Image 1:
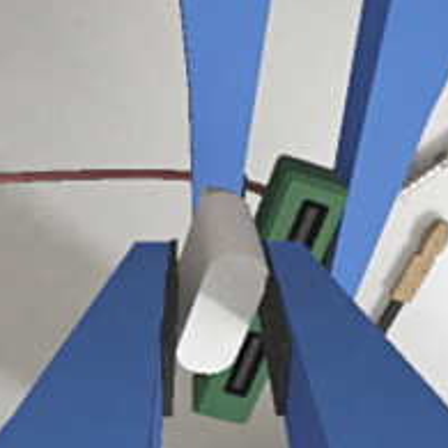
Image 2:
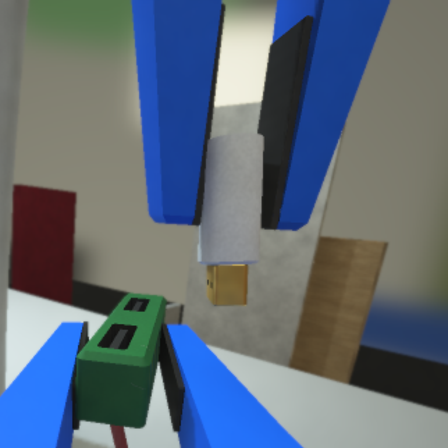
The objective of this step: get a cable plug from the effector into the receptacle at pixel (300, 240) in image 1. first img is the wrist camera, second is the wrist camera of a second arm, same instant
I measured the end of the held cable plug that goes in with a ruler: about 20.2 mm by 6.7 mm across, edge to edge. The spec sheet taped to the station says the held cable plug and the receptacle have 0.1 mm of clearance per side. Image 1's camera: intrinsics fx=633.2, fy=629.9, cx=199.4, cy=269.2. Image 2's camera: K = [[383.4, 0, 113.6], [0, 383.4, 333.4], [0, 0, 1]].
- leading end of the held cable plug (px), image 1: (206, 229)
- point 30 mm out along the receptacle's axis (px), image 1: (324, 303)
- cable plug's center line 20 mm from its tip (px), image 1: (215, 281)
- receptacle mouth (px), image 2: (119, 335)
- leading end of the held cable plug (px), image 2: (224, 300)
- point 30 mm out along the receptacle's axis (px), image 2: (126, 206)
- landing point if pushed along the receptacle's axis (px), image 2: (218, 346)
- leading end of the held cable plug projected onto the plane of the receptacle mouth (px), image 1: (205, 210)
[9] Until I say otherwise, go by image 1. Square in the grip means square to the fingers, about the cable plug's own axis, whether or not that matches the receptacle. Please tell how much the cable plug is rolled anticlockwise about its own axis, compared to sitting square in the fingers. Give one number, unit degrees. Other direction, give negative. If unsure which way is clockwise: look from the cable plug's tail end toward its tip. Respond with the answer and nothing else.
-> -17
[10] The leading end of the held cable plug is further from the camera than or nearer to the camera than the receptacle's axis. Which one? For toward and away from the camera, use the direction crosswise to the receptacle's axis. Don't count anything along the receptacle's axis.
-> nearer
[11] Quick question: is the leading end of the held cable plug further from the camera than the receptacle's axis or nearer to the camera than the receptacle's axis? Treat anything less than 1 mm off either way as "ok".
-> nearer
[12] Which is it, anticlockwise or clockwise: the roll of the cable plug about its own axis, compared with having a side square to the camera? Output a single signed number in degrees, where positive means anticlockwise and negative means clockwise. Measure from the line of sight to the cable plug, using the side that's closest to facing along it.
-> -26
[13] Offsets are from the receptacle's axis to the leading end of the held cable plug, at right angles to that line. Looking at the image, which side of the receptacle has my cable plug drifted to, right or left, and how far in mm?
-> Left, 19.9 mm
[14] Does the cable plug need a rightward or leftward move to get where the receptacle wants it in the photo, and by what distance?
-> Rightward, 19.9 mm
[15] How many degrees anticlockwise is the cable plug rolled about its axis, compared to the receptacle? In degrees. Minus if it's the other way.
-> 1
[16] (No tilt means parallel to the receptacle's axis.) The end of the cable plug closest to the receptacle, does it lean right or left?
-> It leans left.
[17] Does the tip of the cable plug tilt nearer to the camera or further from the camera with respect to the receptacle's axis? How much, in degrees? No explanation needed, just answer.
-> 7 degrees nearer
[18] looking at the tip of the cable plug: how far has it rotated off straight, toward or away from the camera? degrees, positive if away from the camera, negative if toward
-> -7°
